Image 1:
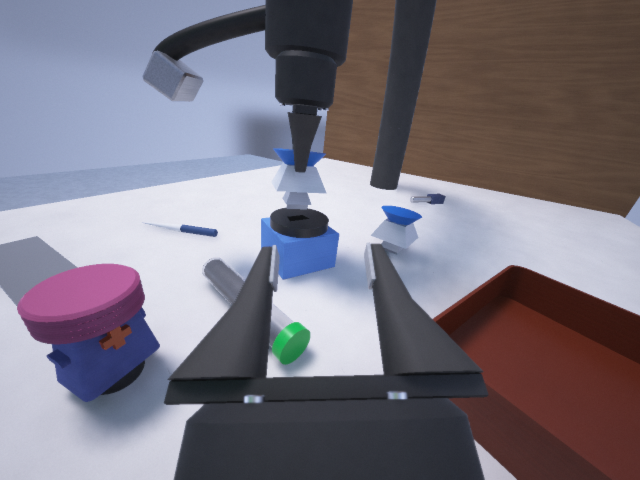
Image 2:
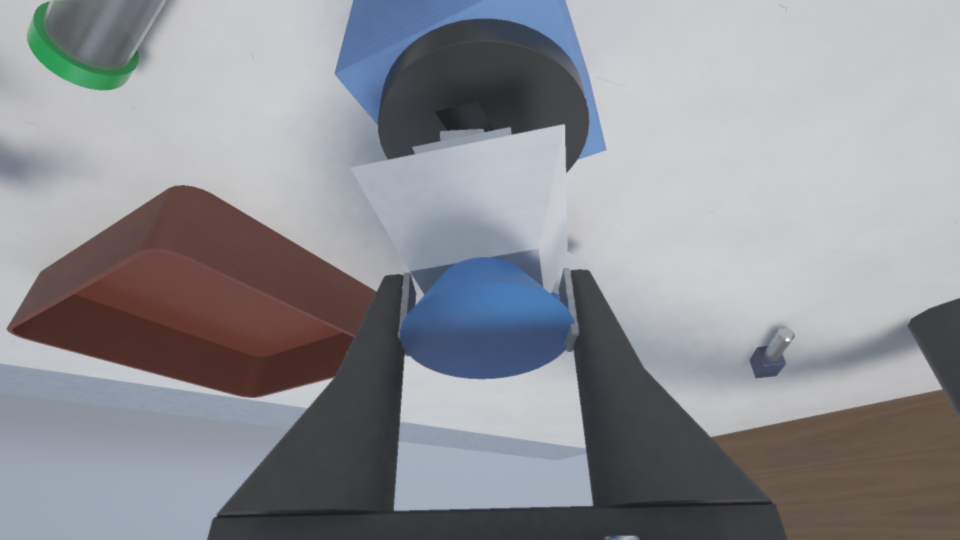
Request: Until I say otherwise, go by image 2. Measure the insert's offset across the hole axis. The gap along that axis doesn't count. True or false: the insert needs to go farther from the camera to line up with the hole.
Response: True
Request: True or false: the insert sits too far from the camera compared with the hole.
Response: False
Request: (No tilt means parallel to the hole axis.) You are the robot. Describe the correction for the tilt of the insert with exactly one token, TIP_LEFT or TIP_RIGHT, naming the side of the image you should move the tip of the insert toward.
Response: TIP_RIGHT
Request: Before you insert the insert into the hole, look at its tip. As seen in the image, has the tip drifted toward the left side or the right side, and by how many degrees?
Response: The left side, 4.6 degrees
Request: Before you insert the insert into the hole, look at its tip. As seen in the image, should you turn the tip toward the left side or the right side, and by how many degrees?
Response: The right side, 4.6 degrees
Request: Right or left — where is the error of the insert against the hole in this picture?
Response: Left
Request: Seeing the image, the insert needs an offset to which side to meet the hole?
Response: The right
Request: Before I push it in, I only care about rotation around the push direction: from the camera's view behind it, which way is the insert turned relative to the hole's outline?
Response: Clockwise
